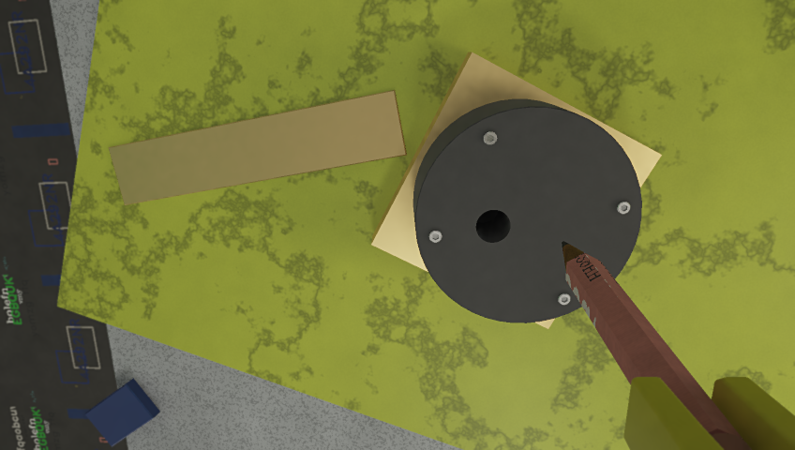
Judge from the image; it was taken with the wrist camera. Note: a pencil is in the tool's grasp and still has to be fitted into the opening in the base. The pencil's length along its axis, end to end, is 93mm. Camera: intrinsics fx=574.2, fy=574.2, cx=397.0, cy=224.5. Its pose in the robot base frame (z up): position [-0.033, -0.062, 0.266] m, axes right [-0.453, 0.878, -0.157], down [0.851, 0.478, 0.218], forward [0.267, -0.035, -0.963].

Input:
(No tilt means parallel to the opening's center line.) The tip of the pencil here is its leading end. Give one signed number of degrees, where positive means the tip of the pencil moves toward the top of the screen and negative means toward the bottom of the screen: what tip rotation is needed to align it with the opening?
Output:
-3
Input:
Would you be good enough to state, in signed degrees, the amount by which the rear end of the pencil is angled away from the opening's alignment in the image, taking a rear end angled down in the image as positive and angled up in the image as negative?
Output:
+3°
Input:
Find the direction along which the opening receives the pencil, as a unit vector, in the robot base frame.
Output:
[0.00, -0.18, -0.98]
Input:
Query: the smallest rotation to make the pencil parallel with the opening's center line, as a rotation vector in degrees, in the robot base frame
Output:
[1, -3, 1]
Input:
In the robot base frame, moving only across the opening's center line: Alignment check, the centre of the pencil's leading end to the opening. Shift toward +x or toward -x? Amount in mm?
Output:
+x, 17.4 mm
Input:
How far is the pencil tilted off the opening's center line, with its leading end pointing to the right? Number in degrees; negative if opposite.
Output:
0
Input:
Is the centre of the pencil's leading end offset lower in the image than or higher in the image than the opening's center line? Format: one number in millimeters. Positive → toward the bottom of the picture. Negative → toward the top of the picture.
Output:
-14.7
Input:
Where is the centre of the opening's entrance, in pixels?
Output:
(493, 226)
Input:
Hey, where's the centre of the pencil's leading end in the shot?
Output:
(563, 242)
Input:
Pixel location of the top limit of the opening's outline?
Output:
(494, 209)
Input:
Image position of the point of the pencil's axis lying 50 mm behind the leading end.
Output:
(629, 336)
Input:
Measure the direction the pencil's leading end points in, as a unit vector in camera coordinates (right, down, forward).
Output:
[0.00, -0.35, 0.94]
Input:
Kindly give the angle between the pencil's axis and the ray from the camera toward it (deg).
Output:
27°
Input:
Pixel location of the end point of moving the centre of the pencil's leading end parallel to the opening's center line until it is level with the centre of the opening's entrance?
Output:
(519, 190)
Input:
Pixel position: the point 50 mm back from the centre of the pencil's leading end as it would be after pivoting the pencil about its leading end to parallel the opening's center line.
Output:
(631, 323)
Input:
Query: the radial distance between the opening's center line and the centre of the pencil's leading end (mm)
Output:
17.5 mm
